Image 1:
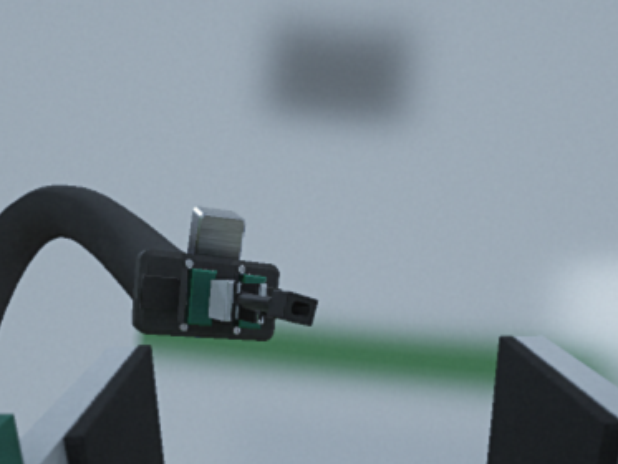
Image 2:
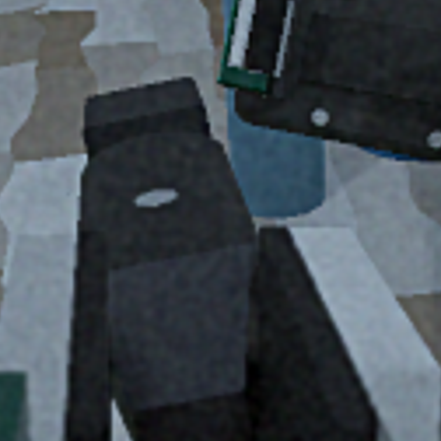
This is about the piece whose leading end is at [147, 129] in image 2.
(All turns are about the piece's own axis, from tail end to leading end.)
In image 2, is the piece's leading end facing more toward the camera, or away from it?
away

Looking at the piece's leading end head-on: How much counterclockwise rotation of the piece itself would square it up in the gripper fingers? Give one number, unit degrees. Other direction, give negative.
10

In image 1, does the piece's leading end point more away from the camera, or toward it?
toward
